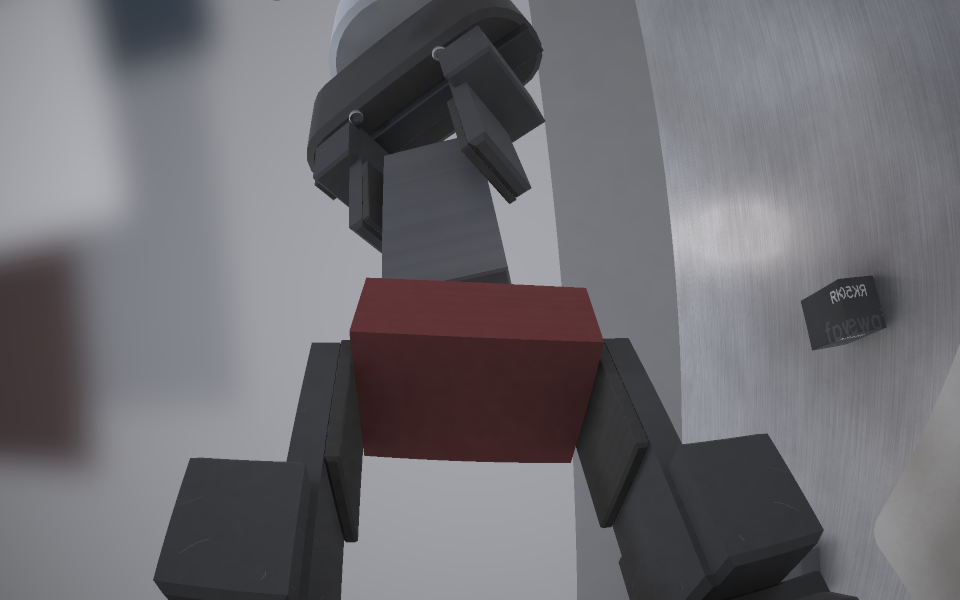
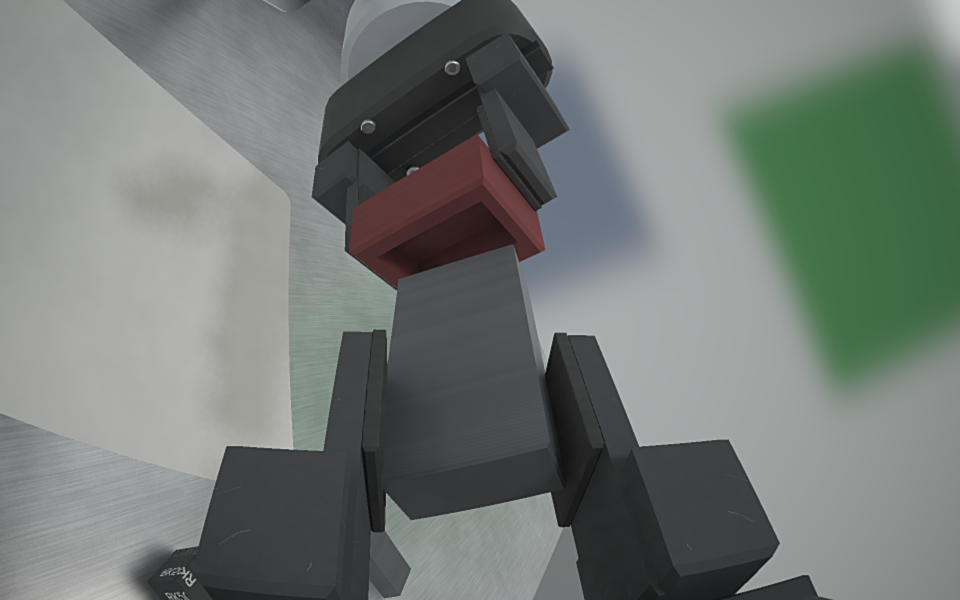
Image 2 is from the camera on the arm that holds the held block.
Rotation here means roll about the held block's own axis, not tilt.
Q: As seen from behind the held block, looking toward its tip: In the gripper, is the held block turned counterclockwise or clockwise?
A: counterclockwise

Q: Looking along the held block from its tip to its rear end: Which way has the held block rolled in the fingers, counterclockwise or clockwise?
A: clockwise

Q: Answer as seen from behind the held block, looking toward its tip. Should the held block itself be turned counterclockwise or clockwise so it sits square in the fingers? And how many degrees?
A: clockwise, 23.6 degrees
